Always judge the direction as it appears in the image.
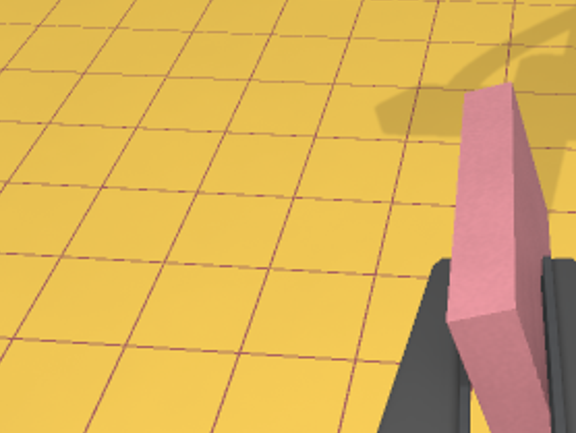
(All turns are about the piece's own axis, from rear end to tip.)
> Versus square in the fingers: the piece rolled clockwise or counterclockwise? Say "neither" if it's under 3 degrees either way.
Counterclockwise
